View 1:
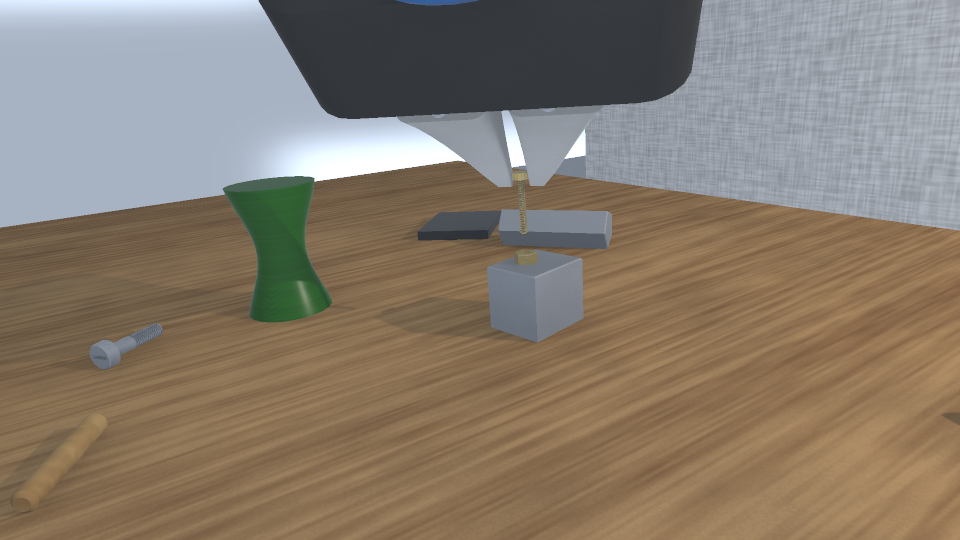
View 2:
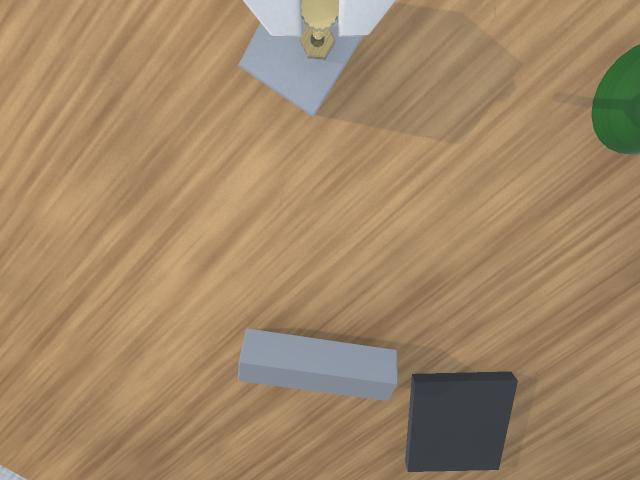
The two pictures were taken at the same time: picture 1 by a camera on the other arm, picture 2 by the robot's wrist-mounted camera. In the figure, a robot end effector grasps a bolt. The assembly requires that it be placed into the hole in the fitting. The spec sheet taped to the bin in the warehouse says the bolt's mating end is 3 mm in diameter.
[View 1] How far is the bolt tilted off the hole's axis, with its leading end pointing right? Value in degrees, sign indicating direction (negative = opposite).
1
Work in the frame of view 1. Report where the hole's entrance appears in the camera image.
[525, 251]
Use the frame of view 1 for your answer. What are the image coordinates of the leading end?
[524, 232]
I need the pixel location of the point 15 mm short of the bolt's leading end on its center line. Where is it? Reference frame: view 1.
[521, 196]
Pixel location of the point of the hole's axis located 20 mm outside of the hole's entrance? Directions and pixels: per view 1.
[523, 204]
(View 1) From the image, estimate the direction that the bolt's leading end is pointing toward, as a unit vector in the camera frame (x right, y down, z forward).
[0.08, 0.95, 0.30]
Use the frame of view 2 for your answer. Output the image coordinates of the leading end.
[318, 33]
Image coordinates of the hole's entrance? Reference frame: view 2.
[317, 39]
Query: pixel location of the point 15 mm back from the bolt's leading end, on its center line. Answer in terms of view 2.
[319, 19]
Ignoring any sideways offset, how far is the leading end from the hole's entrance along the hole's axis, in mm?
8 mm
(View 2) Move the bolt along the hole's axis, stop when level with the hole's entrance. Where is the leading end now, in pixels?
[318, 38]
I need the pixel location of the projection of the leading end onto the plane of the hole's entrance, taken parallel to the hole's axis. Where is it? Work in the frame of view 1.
[525, 252]
